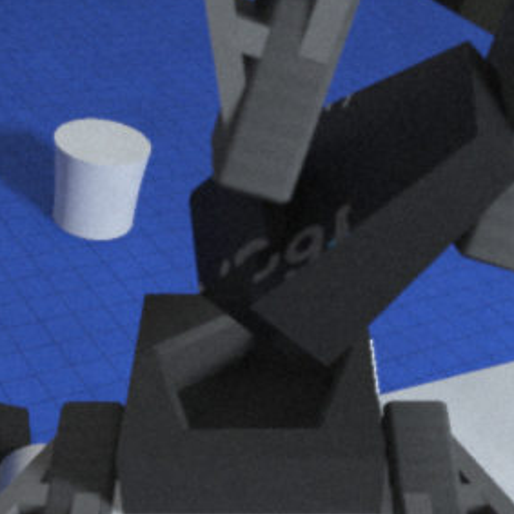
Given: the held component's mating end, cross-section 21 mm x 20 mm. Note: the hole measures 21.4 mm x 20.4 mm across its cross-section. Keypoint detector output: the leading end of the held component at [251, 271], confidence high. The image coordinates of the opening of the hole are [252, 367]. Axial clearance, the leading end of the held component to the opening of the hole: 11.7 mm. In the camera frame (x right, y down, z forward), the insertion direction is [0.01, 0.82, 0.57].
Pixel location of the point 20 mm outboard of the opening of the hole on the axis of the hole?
[249, 219]
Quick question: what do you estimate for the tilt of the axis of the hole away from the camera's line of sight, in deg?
50°
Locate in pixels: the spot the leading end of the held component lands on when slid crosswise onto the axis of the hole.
[250, 284]
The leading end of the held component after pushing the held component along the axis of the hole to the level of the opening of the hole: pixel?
[252, 353]
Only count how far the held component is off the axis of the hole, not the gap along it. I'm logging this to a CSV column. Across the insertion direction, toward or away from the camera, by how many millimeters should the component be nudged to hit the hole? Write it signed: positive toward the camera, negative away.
2.4
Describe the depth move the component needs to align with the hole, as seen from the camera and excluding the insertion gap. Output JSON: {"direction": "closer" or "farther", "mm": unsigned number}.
{"direction": "closer", "mm": 2.4}
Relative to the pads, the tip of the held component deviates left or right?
left
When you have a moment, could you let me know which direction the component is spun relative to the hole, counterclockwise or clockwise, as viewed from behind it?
Clockwise
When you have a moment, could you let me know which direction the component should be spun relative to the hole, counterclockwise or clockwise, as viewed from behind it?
Counterclockwise
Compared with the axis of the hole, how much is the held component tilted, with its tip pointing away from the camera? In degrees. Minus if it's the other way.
14
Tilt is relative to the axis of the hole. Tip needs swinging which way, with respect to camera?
Toward the camera.
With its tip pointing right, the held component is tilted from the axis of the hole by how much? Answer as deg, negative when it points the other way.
-45
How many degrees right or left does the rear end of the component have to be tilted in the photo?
45° left.
